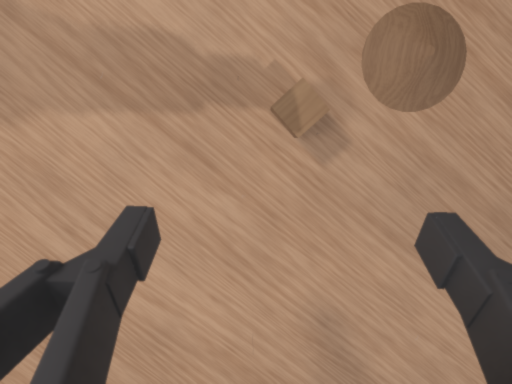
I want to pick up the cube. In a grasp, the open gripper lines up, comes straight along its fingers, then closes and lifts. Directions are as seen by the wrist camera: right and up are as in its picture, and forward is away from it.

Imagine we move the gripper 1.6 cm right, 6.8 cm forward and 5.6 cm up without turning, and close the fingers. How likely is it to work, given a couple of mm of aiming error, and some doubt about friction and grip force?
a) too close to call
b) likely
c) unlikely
c
